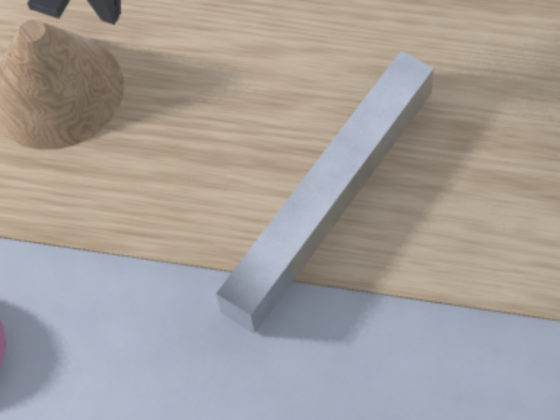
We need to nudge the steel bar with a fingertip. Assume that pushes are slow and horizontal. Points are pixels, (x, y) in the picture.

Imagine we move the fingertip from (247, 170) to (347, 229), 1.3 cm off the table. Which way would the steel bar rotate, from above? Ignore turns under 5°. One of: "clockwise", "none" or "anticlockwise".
anticlockwise
